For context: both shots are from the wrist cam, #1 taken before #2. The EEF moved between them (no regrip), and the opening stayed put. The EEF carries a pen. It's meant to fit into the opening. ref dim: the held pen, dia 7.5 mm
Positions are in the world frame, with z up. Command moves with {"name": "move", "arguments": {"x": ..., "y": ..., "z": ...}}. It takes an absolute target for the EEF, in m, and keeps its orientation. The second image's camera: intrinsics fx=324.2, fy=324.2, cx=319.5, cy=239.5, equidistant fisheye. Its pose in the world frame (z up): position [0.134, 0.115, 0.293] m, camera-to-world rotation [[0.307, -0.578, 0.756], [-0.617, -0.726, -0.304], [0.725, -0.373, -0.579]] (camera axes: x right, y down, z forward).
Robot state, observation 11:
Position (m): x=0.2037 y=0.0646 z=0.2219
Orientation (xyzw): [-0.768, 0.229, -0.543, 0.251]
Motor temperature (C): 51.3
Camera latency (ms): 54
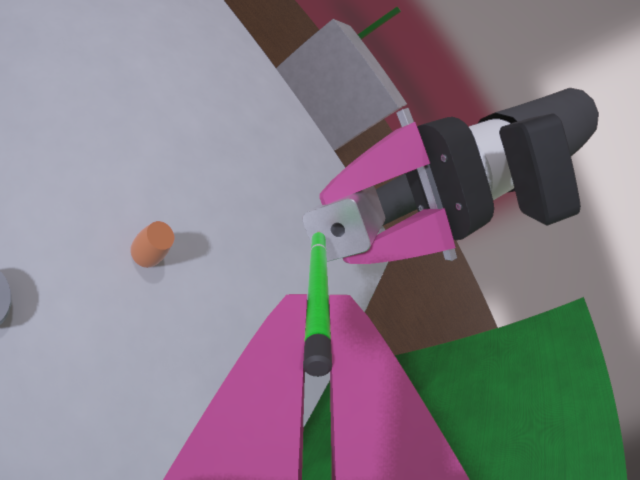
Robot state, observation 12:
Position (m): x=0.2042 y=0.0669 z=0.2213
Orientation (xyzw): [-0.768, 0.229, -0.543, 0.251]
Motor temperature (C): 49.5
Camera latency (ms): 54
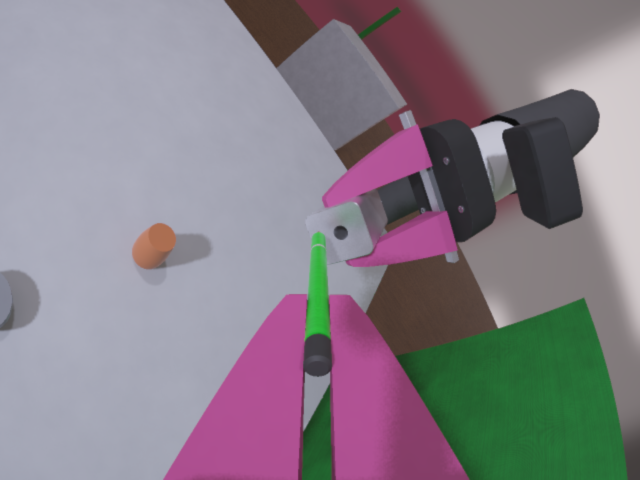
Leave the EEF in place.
{"name": "move", "arguments": {"x": 0.2042, "y": 0.0669, "z": 0.2213}}
